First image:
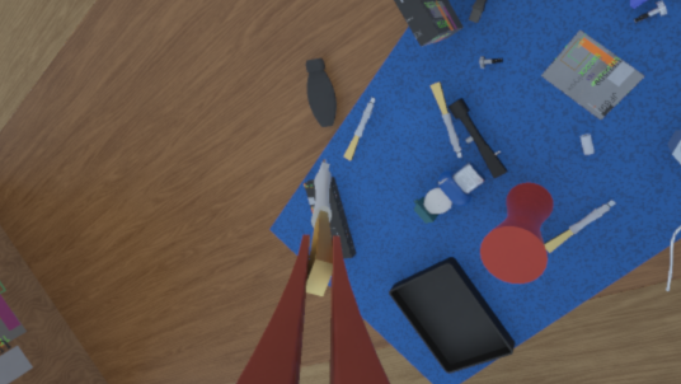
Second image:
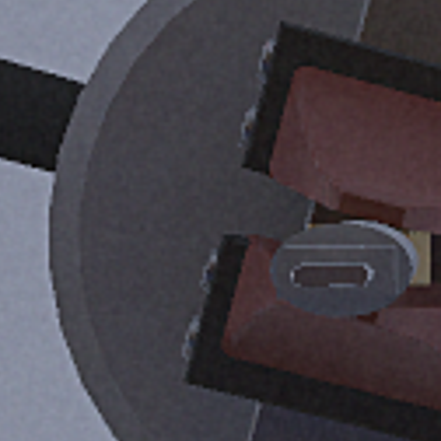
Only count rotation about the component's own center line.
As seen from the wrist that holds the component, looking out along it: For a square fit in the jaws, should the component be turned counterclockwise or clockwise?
counterclockwise
